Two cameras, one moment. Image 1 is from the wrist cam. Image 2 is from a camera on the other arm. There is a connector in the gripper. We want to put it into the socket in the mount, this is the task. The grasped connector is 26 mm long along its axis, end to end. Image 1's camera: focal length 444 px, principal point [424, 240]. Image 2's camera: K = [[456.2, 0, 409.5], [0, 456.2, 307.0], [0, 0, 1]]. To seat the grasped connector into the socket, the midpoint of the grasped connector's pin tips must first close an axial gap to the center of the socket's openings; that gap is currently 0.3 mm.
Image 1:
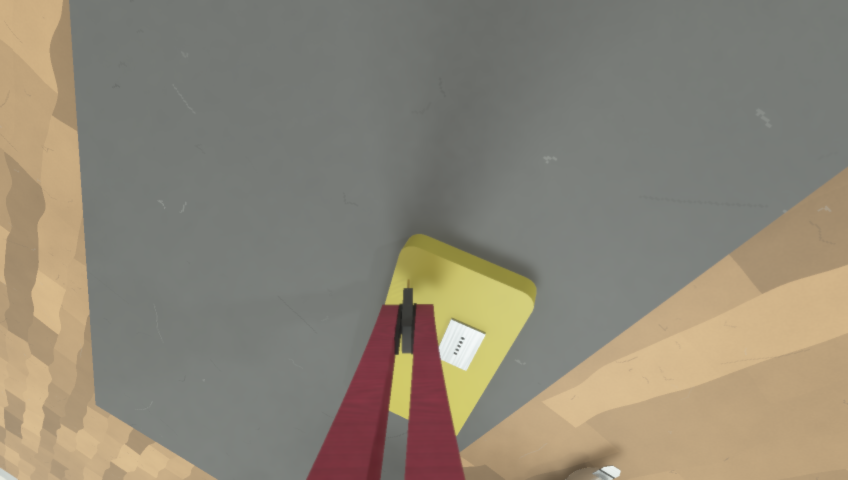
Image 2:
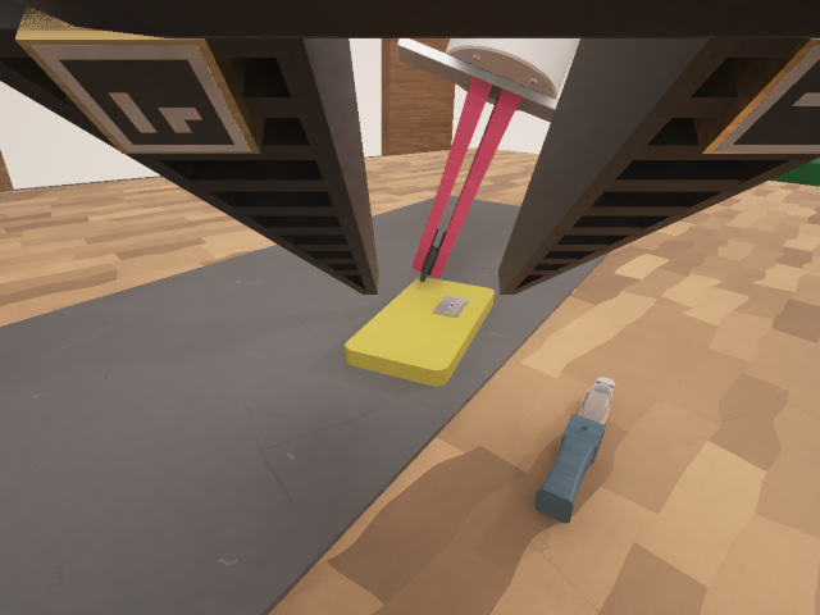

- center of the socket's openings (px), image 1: [458, 346]
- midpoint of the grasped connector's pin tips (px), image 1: [408, 290]
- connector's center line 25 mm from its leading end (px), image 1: [406, 338]
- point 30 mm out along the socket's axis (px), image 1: [437, 407]
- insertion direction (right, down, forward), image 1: [0.32, -0.54, 0.78]
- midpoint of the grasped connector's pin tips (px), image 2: [419, 286]
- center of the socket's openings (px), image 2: [451, 305]
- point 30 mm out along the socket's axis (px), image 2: [454, 255]
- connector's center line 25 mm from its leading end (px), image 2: [433, 251]
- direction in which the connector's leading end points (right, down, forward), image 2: [-0.34, 0.83, 0.43]
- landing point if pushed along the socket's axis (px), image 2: [419, 286]
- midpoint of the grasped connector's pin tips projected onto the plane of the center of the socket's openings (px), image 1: [408, 289]
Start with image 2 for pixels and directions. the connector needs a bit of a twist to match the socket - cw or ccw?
cw
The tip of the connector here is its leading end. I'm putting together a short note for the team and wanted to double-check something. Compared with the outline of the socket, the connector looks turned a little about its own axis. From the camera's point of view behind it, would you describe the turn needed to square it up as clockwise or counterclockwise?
Clockwise
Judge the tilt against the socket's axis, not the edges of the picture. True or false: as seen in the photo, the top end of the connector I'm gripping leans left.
False
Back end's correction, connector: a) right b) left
b
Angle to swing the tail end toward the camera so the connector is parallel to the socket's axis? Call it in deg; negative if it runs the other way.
-1
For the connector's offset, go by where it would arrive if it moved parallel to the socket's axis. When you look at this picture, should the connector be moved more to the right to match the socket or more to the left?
right
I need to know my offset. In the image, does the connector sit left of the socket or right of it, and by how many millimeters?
Left of it, 20 mm
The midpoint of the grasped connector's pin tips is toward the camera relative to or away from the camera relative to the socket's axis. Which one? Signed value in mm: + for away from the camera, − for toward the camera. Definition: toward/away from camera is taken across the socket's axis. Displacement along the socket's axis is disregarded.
+25
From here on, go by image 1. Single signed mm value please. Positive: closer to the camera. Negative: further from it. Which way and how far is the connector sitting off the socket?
17
